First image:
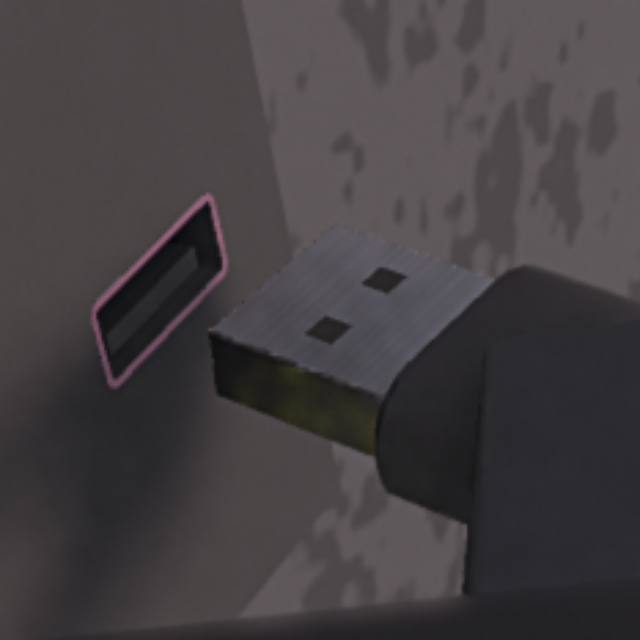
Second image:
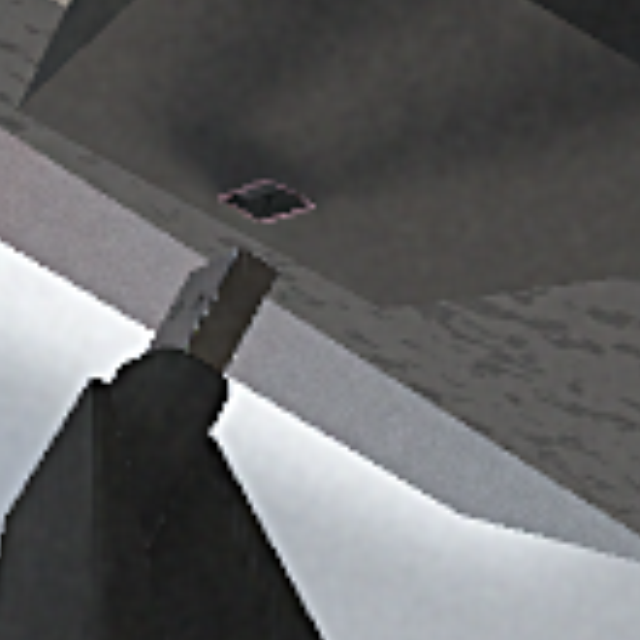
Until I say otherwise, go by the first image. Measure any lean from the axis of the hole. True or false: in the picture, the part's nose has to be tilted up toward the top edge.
False

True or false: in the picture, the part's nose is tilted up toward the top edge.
True
